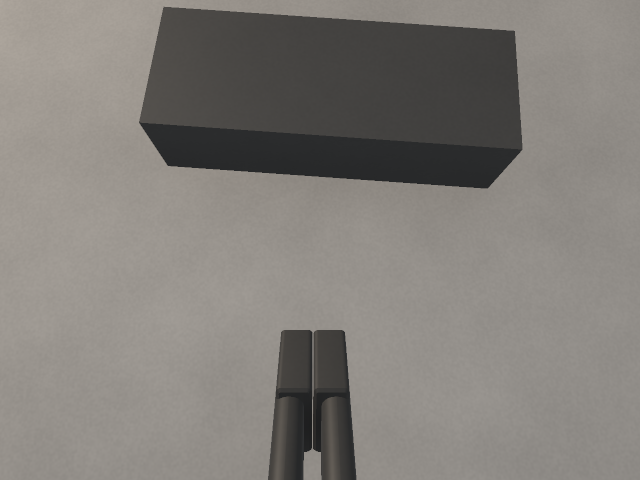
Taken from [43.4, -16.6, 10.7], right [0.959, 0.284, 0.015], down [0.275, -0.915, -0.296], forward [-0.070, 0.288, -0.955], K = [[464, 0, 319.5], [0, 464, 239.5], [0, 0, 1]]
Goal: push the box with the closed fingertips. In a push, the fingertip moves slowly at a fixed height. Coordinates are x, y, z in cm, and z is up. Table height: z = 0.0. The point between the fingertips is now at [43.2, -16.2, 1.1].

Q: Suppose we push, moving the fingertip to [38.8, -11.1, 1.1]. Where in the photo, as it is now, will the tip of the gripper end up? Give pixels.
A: [195, 94]

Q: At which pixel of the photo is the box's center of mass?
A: [332, 101]

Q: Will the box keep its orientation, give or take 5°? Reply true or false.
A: false

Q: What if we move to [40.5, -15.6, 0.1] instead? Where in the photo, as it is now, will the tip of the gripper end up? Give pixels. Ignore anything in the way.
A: [203, 303]

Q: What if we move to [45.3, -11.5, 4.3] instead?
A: [520, 100]

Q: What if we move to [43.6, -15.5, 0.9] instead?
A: [340, 333]

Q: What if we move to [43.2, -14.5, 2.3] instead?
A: [339, 265]
